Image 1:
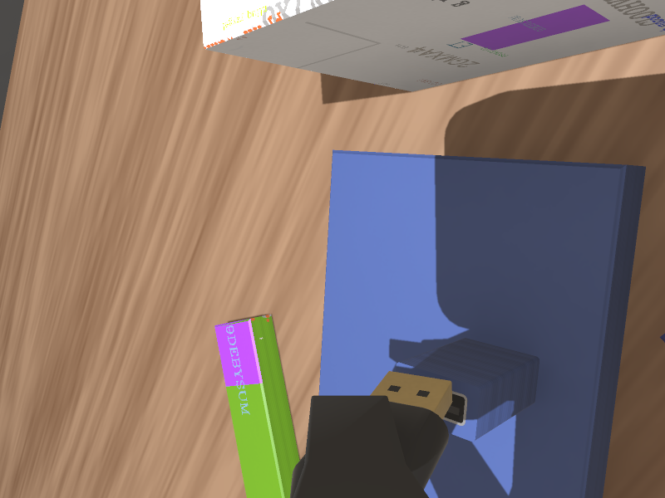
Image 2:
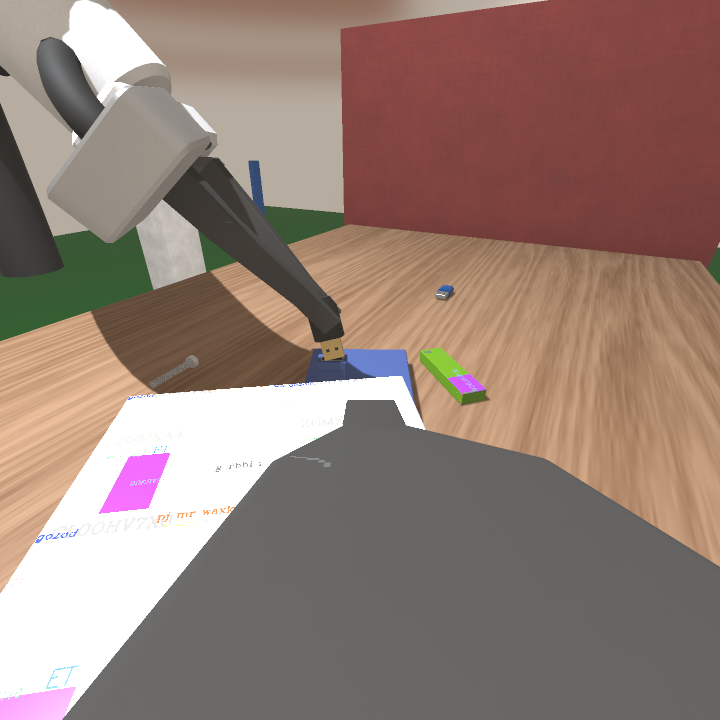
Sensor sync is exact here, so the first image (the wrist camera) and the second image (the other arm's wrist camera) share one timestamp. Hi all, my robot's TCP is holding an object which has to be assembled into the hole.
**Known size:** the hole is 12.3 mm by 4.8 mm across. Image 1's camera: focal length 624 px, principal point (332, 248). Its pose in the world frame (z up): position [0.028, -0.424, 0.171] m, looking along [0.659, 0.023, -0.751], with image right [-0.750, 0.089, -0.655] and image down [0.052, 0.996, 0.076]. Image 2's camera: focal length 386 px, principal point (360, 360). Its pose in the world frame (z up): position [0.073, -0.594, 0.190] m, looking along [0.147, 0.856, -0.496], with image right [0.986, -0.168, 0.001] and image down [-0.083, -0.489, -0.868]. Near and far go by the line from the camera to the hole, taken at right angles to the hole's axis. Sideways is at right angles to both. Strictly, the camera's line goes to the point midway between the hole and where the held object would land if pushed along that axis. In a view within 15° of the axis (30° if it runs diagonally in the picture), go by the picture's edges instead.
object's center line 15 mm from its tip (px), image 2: (328, 333)
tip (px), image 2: (335, 357)

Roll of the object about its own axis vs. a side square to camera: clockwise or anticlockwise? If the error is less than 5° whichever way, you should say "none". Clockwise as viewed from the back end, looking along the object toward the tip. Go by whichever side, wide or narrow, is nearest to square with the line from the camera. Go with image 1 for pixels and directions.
anticlockwise

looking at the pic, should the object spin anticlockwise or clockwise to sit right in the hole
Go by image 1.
clockwise

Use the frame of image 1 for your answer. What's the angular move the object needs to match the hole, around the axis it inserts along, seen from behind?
1.9 degrees clockwise
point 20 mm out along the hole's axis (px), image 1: (366, 433)
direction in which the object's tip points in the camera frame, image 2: [0.24, 0.93, 0.28]

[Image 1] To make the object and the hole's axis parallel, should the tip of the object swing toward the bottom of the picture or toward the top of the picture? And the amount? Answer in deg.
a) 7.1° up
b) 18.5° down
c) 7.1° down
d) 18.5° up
b

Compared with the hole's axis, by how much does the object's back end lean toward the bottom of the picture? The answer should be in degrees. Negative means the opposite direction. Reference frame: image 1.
+18.5
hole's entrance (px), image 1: (434, 400)
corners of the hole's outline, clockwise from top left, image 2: (322, 356), (342, 356), (342, 360), (321, 360)

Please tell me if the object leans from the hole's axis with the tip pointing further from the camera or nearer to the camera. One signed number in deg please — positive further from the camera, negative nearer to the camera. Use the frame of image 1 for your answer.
+4.1

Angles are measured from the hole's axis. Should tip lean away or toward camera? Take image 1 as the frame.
toward
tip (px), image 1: (420, 386)
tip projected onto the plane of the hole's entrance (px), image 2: (335, 360)
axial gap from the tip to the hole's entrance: 2 mm
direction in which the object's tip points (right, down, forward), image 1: [0.45, -0.32, 0.84]
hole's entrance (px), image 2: (332, 358)
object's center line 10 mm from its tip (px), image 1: (400, 415)

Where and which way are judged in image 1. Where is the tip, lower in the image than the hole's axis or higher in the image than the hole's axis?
higher

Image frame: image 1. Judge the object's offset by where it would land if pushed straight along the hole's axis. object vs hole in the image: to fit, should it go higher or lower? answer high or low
low
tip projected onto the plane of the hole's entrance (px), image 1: (425, 383)

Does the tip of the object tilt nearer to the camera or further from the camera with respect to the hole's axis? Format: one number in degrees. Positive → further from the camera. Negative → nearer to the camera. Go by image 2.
-14.1

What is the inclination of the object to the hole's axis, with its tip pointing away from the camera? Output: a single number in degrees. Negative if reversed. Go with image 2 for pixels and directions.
-14.1
